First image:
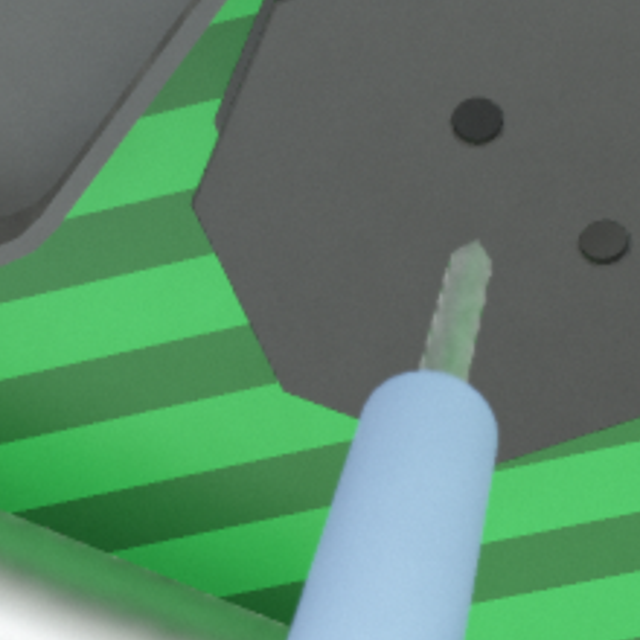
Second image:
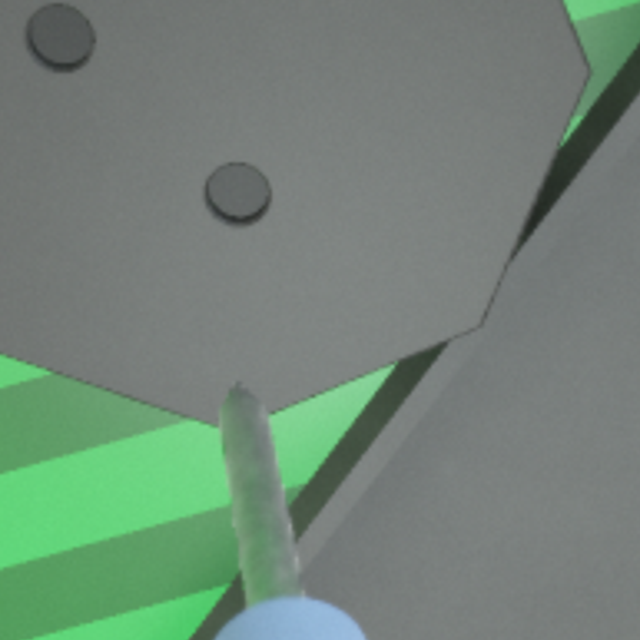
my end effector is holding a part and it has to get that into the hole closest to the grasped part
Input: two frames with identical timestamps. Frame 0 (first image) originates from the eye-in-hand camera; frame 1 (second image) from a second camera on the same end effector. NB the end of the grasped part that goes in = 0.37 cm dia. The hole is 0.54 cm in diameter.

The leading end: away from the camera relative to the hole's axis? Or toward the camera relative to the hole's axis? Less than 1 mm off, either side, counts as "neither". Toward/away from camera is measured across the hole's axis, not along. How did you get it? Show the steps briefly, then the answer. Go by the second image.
The second image: leading end at [237, 384], hole at [237, 195]
The first image: leading end at [475, 242], hole at [477, 123]
Let g be the gap along the axis, d the offset away from the second image's camera, and s the offset to the right in the second image
s ≈ 1.7 mm
In the second image it looks 13.9 mm out along the axis: 0.32 g + 0.95 d - 0.01 s = 13.9
In the first image it looks 10.6 mm out along the axis: 0.38 g - 0.89 d - 0.24 s = 10.6
Solving: g = 35.4 mm, d = 2.7 mm
So: away
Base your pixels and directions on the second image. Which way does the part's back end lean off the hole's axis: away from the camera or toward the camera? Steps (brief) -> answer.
If it were straight, the part would be seen about 24° from end-on
It's seen about 28° from end-on
Its back end leans 28 - 24 = 4° away from the camera, so its leading end points toward the camera
So: away
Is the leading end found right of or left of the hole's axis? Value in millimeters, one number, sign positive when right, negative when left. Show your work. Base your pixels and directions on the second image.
Leading end at [237, 384], hole at [237, 195]
Gap along the axis ≈ 35.4 mm
Pushed straight in, it lands at [253, 227]
Its miss has a component of 19.6 px right
Scale that way ≈ 11.24 px/mm
Offset = 19.6 / 11.24 = 1.7 mm
So: +1.7
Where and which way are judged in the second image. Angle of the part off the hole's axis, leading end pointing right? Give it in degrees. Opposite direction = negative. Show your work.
Leading end at [237, 384]
30 mm back along its center line: [277, 604]
If it were straight, that would be at [216, 578]
The difference has a component of 63.3 px right
At about 16.17 px/mm, that's 63.3 / 16.17 = 3.9 mm
Its back end leans asin(3.9 / 30) = 7° that way, so its leading end points left
So: -7
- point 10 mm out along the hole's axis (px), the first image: [480, 160]
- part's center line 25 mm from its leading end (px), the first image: [445, 362]
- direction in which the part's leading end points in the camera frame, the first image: [0.17, -0.32, 0.93]
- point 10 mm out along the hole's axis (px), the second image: [232, 232]
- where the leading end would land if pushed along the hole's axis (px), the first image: [466, 96]
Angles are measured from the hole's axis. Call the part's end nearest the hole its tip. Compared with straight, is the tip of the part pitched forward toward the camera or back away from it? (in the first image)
The tip is pitched back away from the camera.
